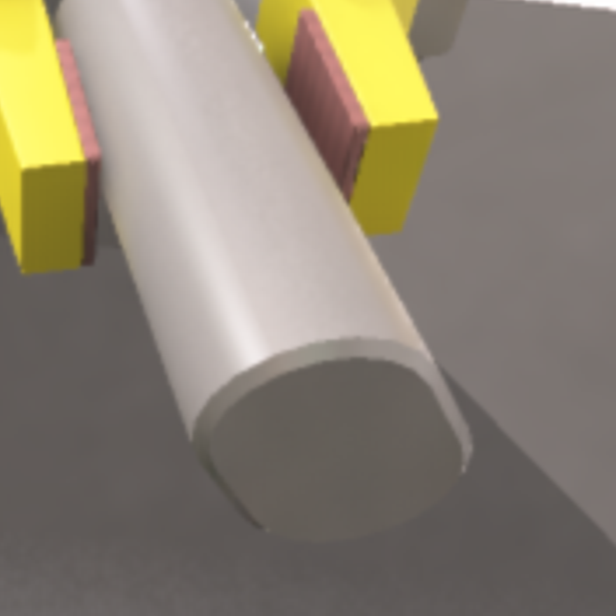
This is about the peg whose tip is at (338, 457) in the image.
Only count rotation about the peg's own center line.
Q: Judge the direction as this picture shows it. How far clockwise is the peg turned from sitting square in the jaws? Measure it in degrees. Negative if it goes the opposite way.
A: -26
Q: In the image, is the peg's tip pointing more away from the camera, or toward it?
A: toward
